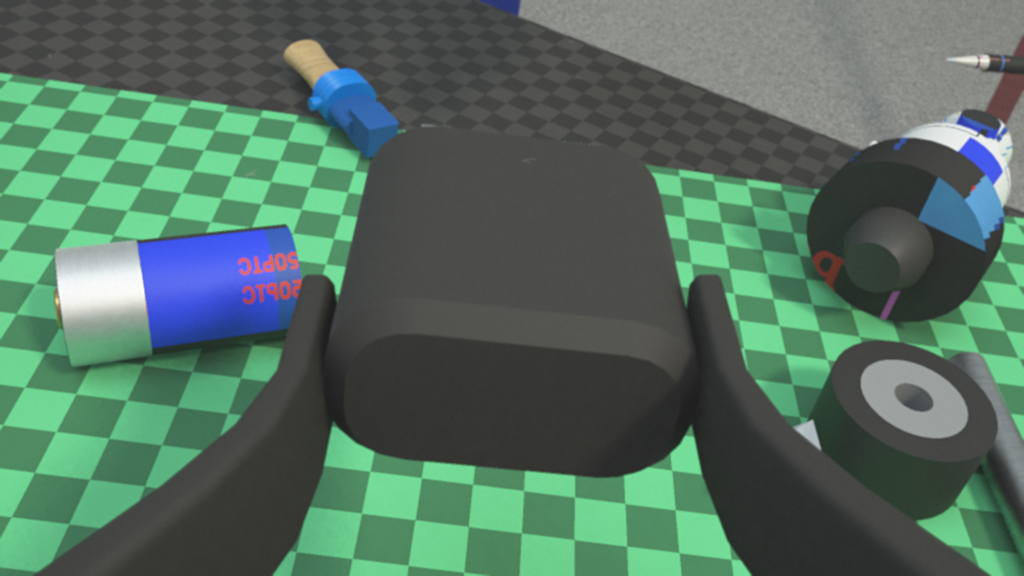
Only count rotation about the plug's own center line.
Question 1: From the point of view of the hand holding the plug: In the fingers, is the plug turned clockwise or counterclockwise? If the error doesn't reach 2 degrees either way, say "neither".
clockwise
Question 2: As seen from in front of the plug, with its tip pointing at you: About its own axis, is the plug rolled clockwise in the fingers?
no
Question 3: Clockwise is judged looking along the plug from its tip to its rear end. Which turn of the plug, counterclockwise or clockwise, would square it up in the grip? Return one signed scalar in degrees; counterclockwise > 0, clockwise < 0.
-8
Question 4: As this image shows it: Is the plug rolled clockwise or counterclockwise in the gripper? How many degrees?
8 degrees clockwise
